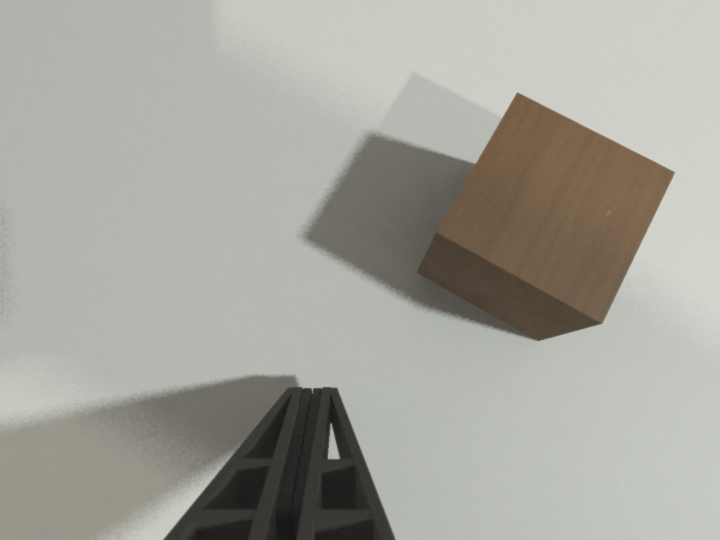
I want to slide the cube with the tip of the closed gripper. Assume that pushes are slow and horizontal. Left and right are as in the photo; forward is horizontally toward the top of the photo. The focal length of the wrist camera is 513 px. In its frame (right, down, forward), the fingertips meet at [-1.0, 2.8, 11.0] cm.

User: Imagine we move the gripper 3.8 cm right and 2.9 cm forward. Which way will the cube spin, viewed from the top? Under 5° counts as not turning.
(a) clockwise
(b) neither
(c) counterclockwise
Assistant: b
